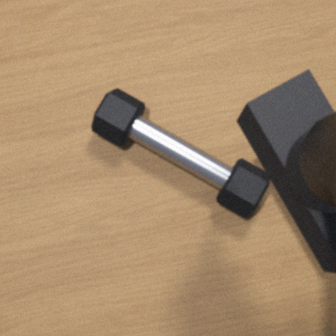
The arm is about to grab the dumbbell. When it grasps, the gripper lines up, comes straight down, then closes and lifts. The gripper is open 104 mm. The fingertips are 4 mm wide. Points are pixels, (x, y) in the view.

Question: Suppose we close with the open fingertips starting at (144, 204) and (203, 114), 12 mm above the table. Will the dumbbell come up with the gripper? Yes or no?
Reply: Yes
